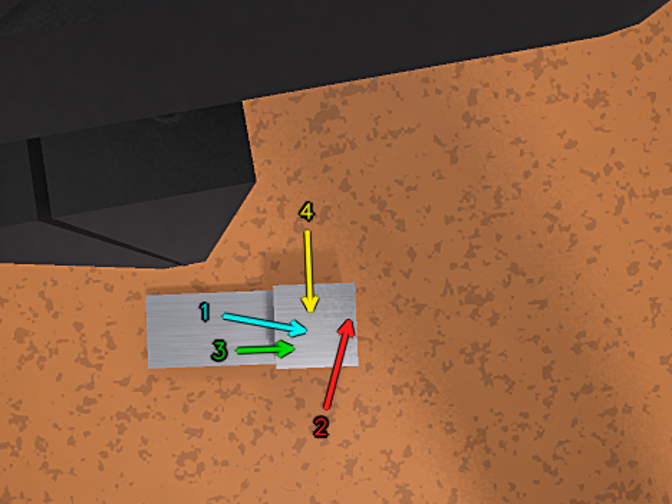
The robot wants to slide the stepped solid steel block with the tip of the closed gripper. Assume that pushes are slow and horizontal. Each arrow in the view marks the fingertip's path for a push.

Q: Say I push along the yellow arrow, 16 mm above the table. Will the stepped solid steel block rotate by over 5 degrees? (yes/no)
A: yes
